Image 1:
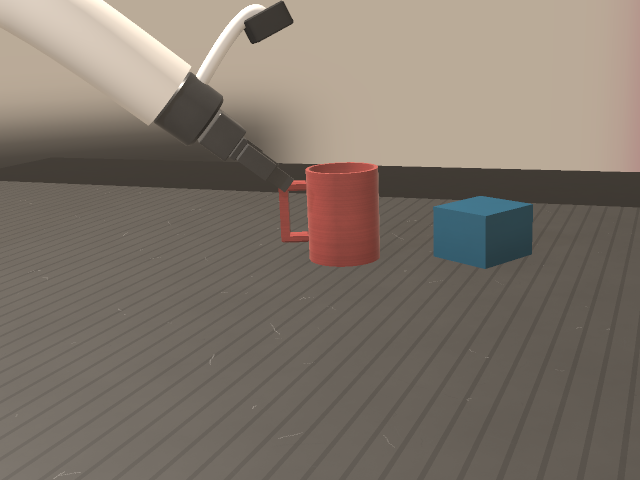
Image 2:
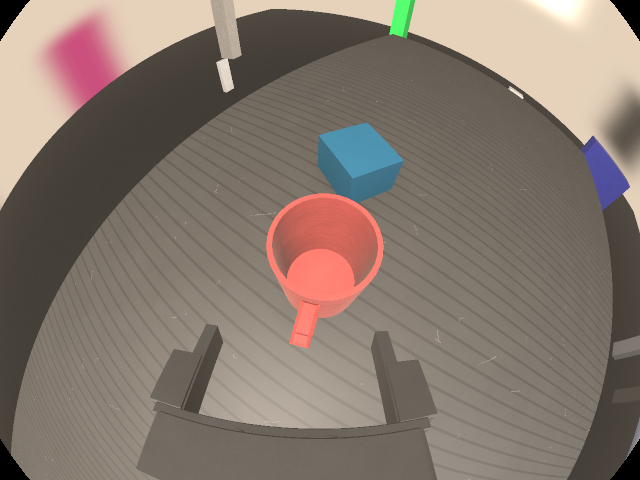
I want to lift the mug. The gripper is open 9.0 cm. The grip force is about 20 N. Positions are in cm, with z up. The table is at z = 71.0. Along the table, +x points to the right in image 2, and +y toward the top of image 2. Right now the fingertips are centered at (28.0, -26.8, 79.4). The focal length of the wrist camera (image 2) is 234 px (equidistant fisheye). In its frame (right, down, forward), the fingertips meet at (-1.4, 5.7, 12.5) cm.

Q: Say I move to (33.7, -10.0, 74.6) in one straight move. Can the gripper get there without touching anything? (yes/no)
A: no

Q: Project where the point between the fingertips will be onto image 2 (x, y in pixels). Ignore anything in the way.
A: (358, 171)

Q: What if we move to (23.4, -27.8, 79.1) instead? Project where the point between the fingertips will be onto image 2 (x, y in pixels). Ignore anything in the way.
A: (220, 350)

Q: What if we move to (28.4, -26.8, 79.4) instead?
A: (303, 340)

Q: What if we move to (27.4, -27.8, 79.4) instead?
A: (284, 356)

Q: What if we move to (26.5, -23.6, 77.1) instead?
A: (277, 293)
